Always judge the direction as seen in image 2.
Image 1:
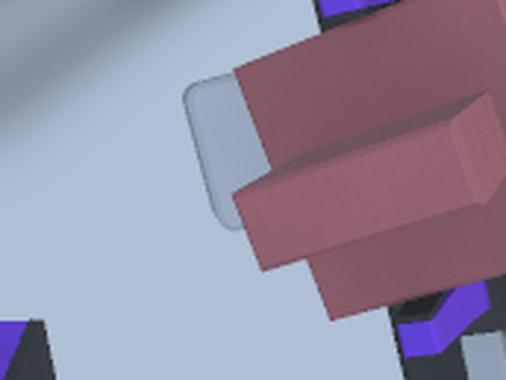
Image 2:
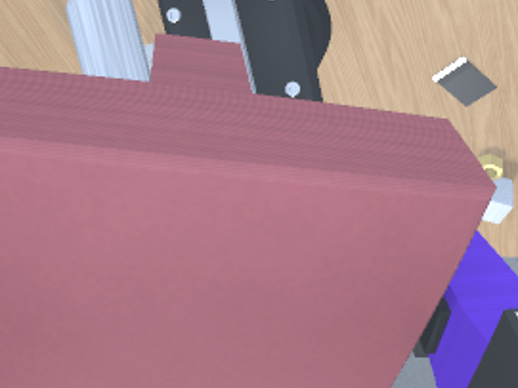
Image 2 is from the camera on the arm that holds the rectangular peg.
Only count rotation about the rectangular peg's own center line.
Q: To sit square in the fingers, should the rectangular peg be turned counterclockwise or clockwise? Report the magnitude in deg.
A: Counterclockwise, 8°

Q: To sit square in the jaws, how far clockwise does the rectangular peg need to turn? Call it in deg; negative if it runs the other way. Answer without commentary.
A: -8
